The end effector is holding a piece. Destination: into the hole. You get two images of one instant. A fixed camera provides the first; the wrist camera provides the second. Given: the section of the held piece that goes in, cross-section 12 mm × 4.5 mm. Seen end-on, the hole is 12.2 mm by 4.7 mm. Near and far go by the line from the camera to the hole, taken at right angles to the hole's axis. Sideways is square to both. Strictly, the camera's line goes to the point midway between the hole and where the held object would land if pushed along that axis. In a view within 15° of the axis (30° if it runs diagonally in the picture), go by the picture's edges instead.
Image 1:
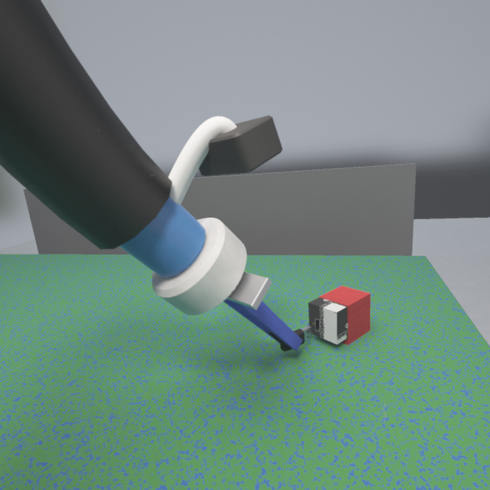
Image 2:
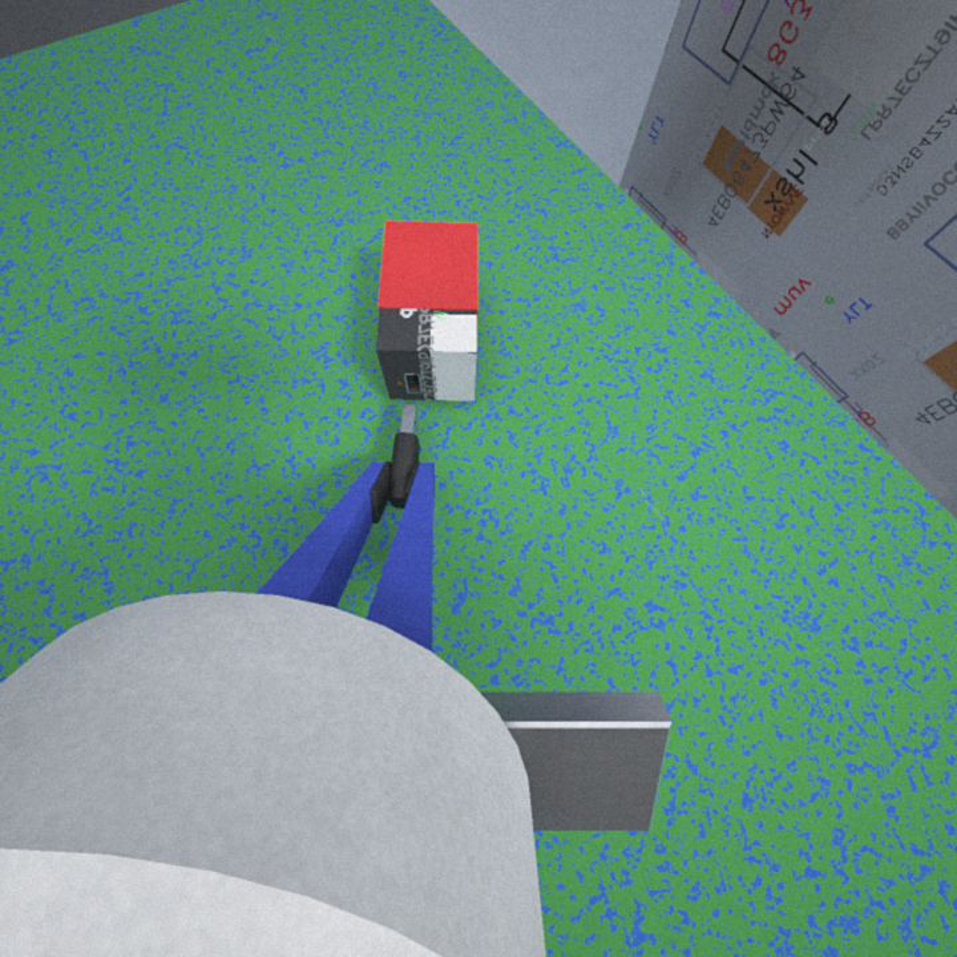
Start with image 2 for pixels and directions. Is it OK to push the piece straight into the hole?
No. Tilt the piece's rear end 3.8° right, pivoting on its tip. Shift the piece 3.5 mm to the near side. Then guide it straight in.
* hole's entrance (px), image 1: (317, 325)
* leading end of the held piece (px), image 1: (310, 331)
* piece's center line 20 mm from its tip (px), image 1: (295, 338)
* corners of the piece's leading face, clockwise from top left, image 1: (308, 325), (311, 326), (312, 338), (308, 336)
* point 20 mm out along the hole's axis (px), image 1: (304, 332)
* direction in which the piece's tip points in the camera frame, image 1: [0.80, -0.19, 0.57]
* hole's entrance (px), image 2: (413, 383)
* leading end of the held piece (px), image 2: (411, 412)
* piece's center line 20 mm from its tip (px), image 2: (405, 460)
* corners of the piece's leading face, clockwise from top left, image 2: (403, 403), (415, 404), (419, 420), (408, 419)
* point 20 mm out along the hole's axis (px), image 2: (411, 431)
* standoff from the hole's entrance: 10.3 mm
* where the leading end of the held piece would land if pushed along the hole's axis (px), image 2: (413, 388)
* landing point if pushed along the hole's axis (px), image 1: (317, 328)
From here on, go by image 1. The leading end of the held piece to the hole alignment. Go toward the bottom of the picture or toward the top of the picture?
up
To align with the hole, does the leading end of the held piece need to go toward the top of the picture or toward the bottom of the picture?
up
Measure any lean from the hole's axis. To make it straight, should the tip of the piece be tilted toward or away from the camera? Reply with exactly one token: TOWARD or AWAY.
AWAY
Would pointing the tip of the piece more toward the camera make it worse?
Yes
